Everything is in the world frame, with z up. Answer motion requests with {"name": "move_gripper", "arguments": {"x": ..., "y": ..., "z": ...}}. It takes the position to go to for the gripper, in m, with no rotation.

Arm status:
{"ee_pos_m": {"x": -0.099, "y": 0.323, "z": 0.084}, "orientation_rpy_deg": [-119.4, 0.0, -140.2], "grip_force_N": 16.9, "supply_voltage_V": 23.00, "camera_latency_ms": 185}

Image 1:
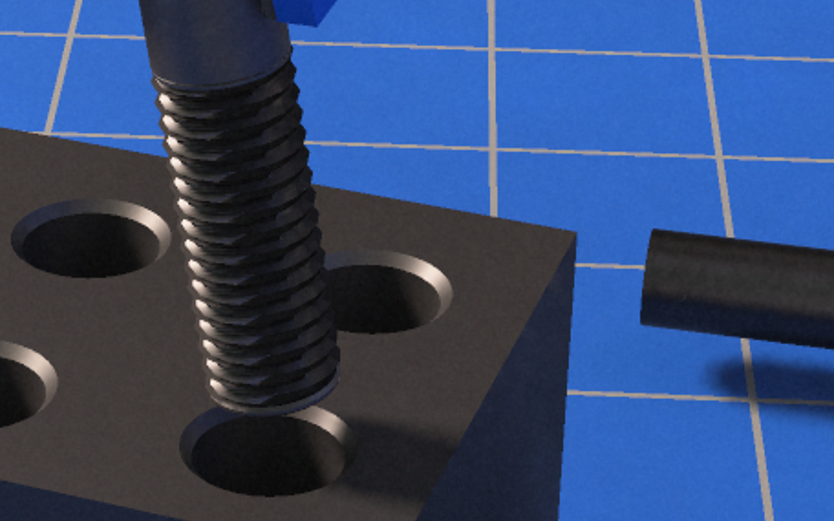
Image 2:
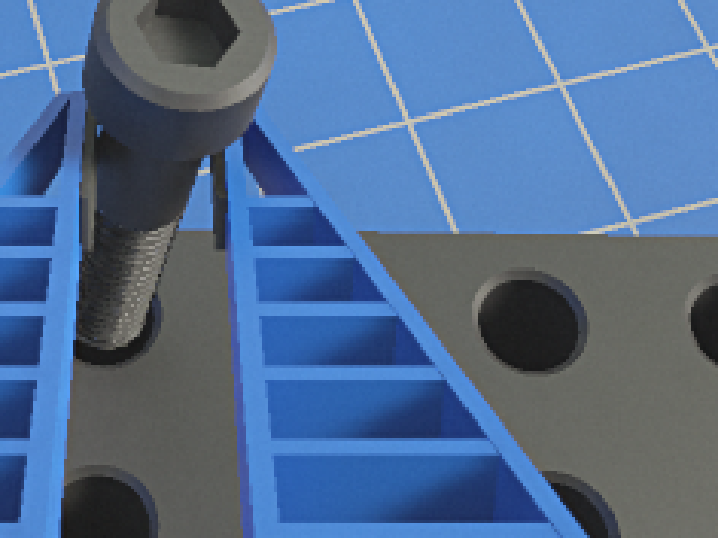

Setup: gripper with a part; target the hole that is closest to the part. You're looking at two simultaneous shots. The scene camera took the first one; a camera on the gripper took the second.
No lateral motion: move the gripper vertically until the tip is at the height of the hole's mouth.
{"name": "move_gripper", "arguments": {"x": -0.099, "y": 0.323, "z": 0.079}}
